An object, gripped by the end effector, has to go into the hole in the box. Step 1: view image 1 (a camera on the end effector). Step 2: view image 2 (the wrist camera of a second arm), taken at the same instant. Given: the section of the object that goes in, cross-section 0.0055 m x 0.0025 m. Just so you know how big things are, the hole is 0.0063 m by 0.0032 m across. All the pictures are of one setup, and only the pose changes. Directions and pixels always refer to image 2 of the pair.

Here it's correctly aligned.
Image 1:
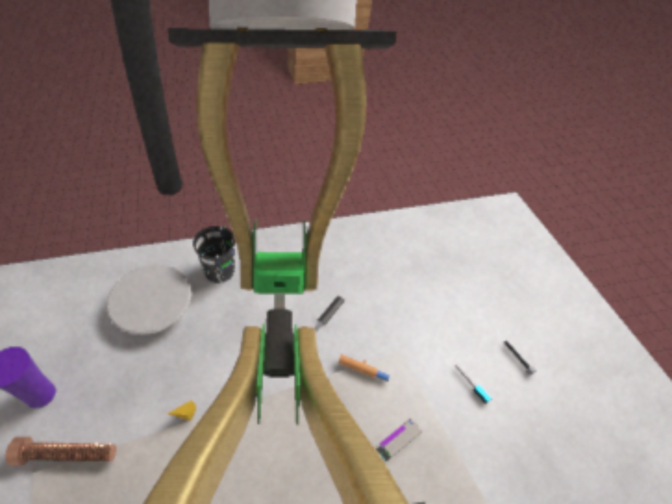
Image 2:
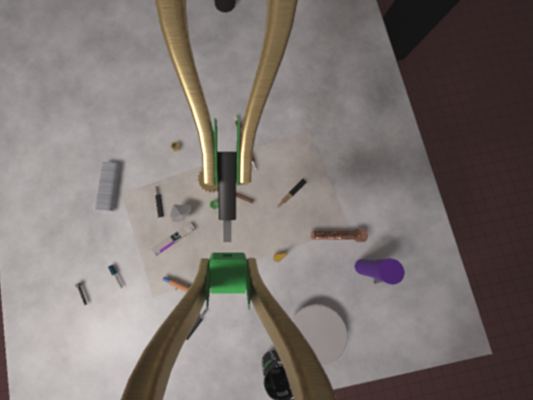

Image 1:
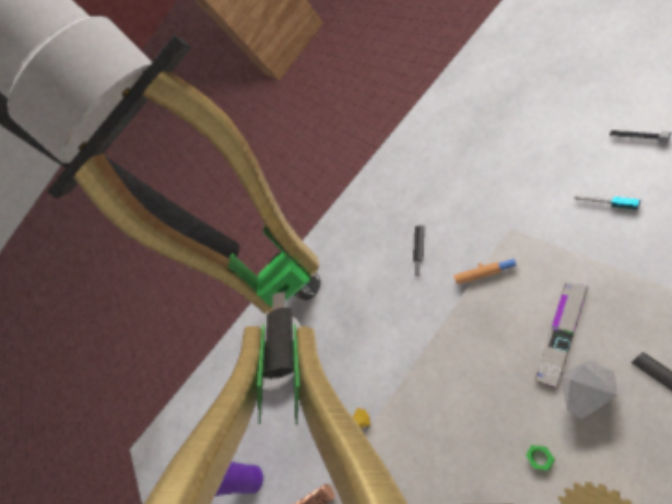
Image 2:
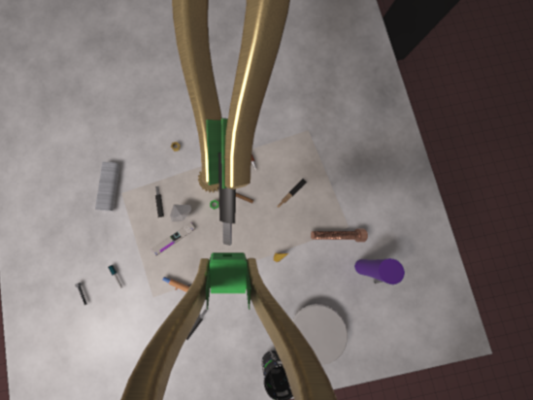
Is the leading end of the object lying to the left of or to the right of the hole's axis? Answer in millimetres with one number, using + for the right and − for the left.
0.0
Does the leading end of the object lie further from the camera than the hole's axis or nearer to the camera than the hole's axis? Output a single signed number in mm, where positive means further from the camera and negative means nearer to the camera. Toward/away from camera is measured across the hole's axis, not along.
-3.3
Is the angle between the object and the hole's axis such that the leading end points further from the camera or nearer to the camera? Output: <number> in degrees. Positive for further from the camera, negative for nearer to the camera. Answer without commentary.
0
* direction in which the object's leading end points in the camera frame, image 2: [0.01, 0.93, 0.36]

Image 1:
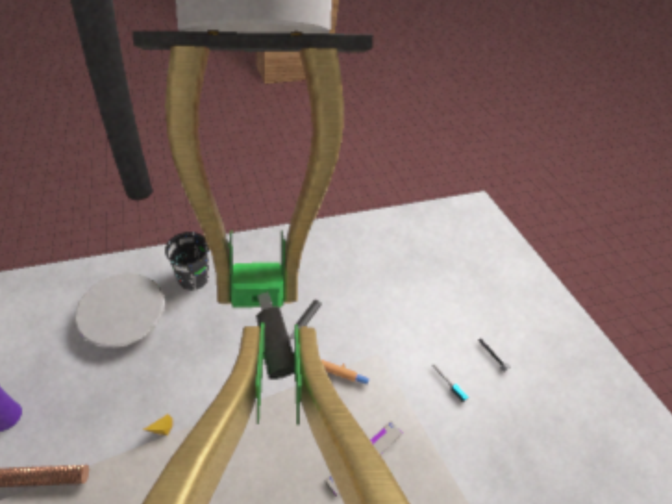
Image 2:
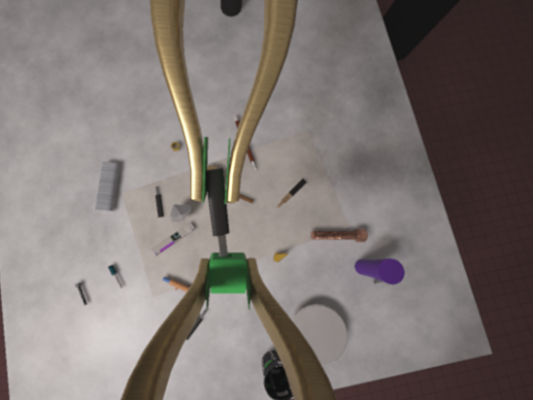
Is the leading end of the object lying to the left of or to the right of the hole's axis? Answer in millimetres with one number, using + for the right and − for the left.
-2.6
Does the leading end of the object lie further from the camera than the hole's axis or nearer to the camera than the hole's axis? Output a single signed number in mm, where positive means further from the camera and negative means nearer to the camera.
-2.5
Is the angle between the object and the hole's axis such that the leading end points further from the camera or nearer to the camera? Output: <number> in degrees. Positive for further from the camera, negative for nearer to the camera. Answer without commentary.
0
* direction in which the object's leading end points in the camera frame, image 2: [0.10, 0.93, 0.36]

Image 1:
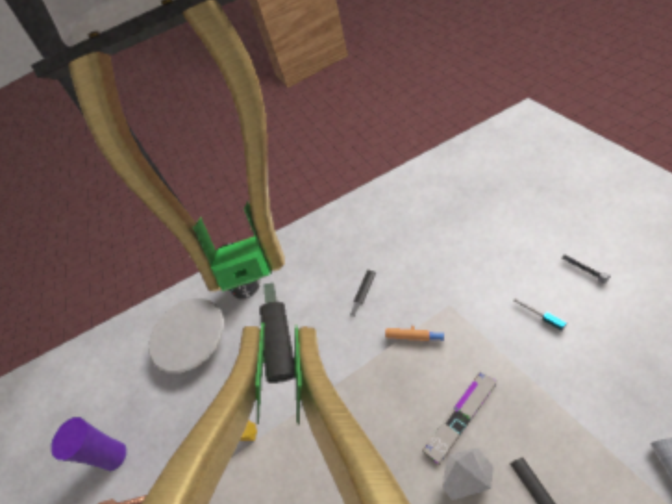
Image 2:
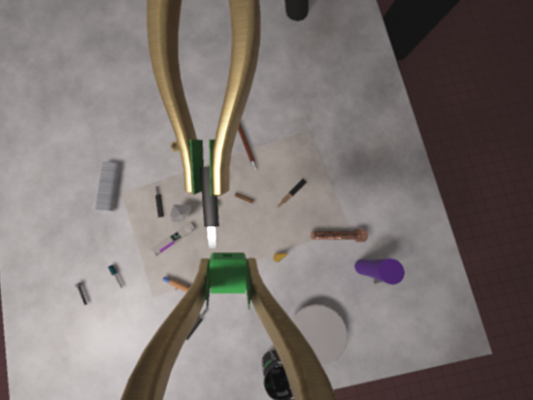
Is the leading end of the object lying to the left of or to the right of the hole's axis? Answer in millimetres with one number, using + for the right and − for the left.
-10.6
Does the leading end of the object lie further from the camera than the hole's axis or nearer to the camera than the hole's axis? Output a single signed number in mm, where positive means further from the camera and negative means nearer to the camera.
10.7
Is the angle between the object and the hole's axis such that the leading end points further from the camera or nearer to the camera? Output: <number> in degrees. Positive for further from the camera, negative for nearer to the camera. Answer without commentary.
-11
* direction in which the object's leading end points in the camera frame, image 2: [0.05, 0.98, 0.18]
